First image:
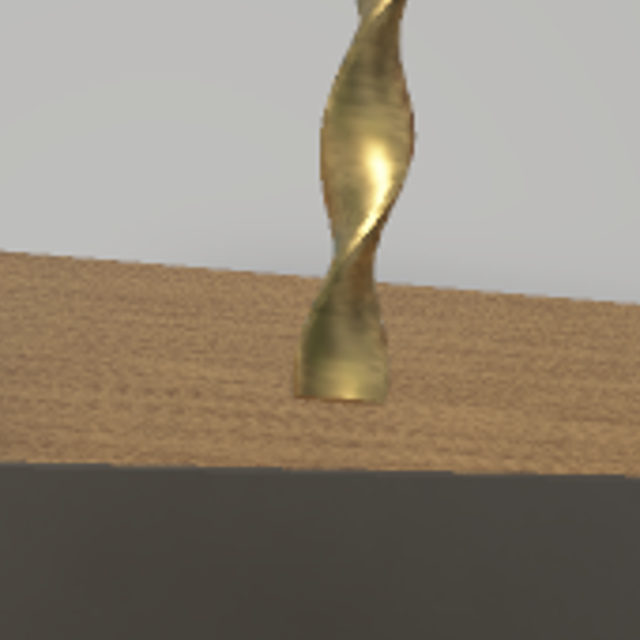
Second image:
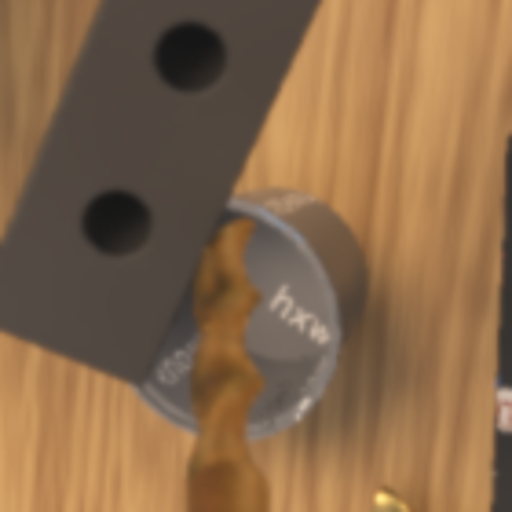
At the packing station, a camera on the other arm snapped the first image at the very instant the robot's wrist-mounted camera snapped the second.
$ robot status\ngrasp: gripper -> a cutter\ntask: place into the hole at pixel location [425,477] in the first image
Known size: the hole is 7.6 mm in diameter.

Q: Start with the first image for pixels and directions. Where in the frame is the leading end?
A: x=338, y=400

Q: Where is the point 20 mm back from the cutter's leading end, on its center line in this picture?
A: x=367, y=136

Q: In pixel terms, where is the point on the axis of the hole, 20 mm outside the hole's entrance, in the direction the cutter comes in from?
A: x=427, y=182

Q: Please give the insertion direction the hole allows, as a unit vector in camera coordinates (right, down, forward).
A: [-0.02, 0.99, -0.11]

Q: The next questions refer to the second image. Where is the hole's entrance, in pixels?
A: x=117, y=225

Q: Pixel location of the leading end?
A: x=228, y=241

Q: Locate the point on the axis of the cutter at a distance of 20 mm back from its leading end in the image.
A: x=228, y=326

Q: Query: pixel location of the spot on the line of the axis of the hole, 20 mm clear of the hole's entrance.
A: x=107, y=286

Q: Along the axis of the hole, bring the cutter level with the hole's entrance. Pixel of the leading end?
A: x=228, y=224

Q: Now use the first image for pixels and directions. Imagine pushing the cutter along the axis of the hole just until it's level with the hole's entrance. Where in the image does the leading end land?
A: x=337, y=481

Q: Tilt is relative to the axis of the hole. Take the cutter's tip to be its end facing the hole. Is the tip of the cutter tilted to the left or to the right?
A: The tip is tilted to the left.

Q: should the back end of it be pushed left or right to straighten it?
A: left

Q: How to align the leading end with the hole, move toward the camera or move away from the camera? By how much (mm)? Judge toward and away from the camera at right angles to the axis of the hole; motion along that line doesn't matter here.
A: Toward, 10.5 mm

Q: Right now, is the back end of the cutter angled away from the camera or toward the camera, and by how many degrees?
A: Away from the camera, 3 degrees

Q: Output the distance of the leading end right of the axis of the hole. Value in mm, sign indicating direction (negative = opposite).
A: -6.1

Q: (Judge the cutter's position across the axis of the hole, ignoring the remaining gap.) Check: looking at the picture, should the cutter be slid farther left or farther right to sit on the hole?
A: Farther right

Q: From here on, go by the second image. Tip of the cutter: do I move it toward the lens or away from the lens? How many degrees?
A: Away from the lens, 6°
